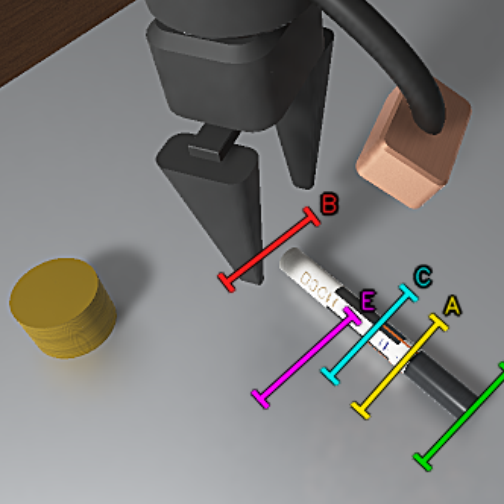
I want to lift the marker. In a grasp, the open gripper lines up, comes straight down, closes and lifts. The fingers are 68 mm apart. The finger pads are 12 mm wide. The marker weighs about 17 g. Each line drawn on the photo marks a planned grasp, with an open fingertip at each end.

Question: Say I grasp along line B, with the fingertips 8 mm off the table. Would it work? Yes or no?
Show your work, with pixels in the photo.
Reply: Open fingertips: (226, 282) and (311, 216)
Way in: clear.
Between the pads: nothing. They close 8 mm to the side of it.
Answer: No
